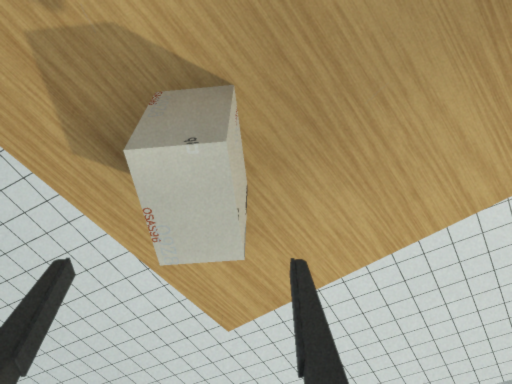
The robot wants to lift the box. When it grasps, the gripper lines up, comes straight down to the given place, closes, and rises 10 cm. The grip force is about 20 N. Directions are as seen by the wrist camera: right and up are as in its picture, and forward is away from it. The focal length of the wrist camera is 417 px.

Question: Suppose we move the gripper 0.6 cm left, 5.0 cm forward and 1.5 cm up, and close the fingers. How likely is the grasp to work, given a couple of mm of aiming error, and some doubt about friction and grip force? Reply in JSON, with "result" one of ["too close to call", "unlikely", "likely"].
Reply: {"result": "too close to call"}

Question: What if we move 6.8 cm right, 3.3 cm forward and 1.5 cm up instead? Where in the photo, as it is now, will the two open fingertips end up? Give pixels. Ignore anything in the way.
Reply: [285, 212] and [458, 213]

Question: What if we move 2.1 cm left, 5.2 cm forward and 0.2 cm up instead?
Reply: [78, 240] and [232, 240]

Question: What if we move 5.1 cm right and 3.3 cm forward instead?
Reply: [240, 251] and [414, 251]
